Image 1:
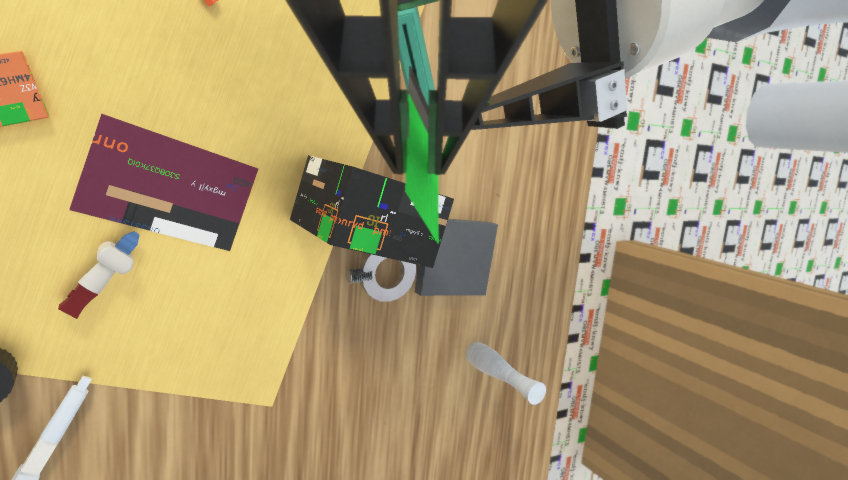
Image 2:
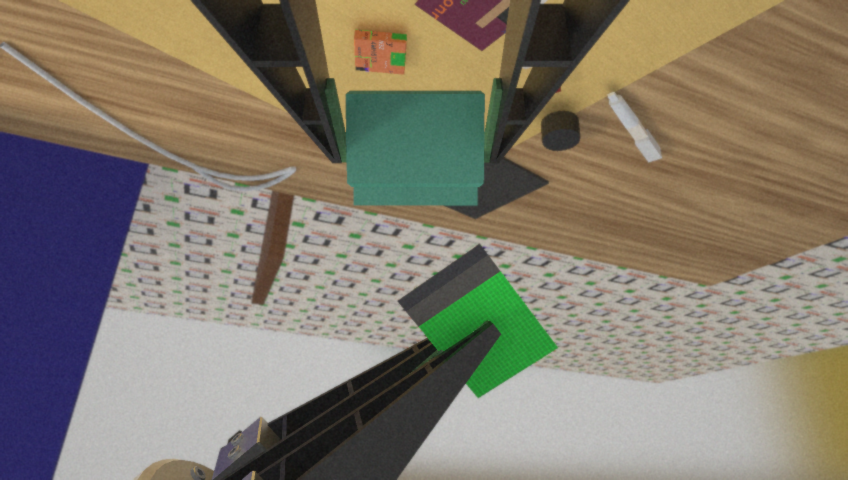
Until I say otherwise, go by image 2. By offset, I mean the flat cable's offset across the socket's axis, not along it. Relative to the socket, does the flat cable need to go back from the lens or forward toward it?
Back from the lens, 2.4 mm.
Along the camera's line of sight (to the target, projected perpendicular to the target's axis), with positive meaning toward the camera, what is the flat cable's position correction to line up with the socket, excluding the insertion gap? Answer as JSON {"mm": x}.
{"mm": -2.4}
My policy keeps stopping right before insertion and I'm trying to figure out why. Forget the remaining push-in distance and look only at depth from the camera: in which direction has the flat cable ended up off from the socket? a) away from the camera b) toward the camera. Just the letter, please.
b
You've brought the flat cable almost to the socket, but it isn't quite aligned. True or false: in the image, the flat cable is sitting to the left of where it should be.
False
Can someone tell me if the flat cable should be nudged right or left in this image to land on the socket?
It should be nudged left.
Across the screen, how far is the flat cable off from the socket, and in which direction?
6.2 mm to the right
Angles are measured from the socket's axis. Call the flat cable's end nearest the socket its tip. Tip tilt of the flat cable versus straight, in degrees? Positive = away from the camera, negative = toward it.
-9.9°
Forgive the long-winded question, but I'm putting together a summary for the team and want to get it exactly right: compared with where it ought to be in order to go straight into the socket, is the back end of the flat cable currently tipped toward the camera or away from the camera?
Away
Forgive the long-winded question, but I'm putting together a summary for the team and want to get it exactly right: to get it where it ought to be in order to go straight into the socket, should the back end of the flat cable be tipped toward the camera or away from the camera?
Toward
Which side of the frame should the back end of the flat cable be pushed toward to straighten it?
Left
